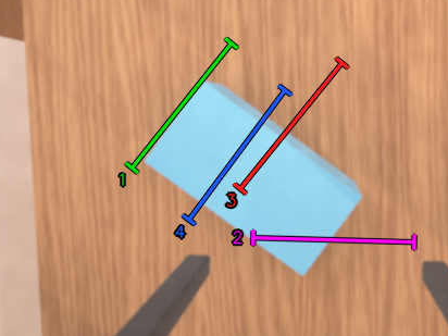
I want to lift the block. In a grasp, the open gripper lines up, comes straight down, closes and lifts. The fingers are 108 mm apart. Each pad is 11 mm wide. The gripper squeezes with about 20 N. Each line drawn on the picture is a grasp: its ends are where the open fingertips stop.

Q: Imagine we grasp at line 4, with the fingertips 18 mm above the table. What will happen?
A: It's held firmly, and lifts cleanly.
